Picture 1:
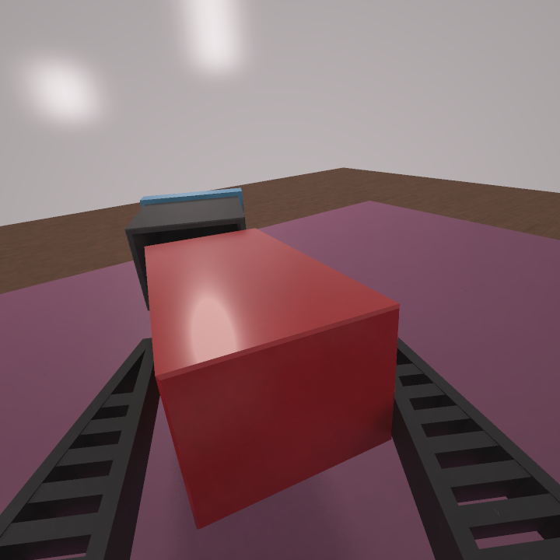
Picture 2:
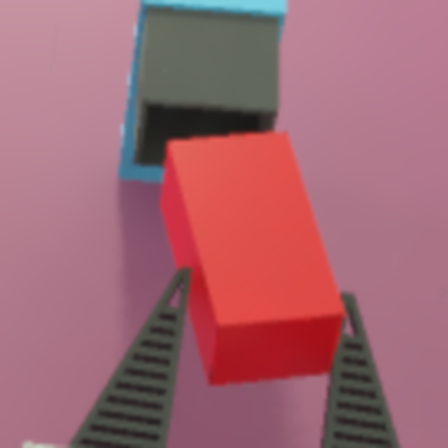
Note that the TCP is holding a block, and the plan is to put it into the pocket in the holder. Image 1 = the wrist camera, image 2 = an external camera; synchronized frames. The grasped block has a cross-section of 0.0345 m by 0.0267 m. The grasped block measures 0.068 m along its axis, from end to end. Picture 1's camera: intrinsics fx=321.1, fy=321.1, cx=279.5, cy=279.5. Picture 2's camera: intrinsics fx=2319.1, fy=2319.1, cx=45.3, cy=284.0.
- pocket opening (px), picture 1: (194, 266)
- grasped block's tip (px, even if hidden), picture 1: (209, 276)
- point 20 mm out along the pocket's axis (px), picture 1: (190, 292)
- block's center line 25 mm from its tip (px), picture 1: (228, 304)
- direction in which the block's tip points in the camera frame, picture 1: [-0.39, -0.31, 0.87]
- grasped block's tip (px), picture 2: (222, 167)
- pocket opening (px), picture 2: (204, 139)
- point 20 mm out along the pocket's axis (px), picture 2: (202, 193)
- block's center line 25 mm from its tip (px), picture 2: (241, 232)
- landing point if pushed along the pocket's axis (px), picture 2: (223, 140)
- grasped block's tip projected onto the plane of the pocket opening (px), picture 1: (209, 264)
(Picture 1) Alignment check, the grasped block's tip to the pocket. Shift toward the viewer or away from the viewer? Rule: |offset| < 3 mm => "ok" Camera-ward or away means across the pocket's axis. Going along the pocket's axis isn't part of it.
ok
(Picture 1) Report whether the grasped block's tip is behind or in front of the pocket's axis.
in front
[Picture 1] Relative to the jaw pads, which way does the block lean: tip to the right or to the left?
left
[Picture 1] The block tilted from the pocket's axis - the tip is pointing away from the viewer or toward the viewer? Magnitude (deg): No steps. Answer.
8.6° away
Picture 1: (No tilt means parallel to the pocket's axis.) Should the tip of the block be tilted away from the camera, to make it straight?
No
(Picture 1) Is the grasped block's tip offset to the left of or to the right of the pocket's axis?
right
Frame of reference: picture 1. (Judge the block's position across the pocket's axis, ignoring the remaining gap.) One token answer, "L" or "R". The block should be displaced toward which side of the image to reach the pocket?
L
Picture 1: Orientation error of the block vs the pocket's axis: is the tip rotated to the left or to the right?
left
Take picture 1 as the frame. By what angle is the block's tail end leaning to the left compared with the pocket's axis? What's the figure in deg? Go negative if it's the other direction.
-11.0
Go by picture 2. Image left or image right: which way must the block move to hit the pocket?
Image left
